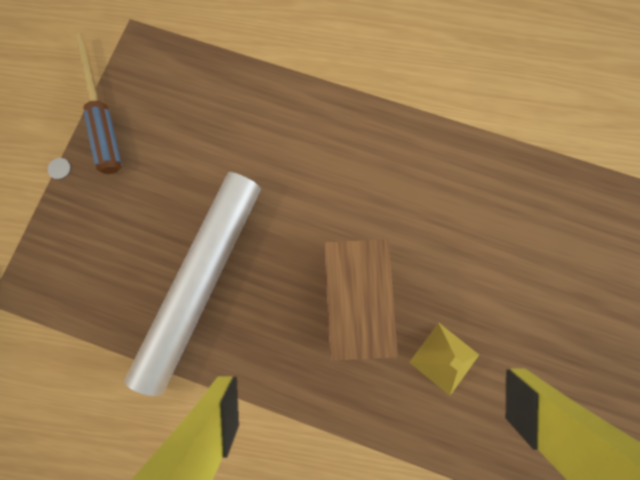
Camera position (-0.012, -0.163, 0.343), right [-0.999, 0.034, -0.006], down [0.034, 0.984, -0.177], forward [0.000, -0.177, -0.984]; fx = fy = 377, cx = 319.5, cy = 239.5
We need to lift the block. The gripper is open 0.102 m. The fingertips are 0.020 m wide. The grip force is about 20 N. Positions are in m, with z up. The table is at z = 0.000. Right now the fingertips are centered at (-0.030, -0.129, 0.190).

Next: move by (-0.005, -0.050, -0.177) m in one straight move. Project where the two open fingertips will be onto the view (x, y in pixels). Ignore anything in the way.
(288, 290) and (406, 287)

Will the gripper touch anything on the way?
No.
